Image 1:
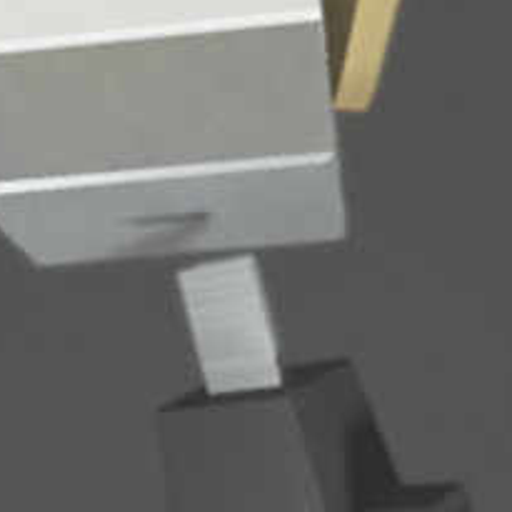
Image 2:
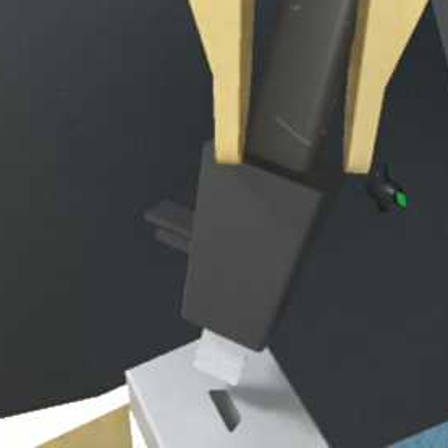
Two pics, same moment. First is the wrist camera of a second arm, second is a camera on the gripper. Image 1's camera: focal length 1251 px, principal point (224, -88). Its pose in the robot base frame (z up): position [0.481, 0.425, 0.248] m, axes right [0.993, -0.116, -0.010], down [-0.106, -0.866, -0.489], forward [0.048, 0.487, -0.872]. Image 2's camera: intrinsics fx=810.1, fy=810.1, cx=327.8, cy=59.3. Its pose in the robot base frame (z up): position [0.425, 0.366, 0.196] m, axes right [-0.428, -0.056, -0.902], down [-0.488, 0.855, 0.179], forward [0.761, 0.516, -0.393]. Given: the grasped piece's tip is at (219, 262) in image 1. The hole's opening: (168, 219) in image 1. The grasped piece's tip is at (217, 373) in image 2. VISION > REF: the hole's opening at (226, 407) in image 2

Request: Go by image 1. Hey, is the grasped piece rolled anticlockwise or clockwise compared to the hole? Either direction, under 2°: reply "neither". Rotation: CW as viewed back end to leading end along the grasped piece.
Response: Anticlockwise
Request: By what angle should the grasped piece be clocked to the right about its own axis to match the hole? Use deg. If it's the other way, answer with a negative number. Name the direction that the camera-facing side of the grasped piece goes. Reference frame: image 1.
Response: +37
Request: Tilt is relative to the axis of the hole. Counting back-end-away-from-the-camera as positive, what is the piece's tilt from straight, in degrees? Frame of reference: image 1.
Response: 19 degrees
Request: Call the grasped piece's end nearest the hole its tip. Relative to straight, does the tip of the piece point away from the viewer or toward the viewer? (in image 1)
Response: toward
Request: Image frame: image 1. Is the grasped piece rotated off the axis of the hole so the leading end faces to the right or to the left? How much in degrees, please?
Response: Left, 13°
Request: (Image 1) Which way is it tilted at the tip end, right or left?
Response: left
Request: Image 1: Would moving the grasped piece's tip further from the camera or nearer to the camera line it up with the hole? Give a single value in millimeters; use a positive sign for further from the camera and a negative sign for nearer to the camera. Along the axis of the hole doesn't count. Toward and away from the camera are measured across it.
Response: +0.1
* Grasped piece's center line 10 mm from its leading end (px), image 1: (269, 445)
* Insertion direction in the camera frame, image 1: [-0.06, -0.87, 0.49]
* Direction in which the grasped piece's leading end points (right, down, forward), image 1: [-0.27, -0.95, 0.17]
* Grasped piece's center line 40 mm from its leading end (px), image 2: (313, 32)
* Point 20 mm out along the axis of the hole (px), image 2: (227, 286)
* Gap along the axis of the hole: 2.6 mm
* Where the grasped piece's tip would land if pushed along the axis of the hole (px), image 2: (217, 387)
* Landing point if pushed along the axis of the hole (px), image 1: (216, 216)
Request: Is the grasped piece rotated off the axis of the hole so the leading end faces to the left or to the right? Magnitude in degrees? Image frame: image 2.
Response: Left, 13°
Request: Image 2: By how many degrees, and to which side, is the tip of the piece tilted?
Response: 13° to the left
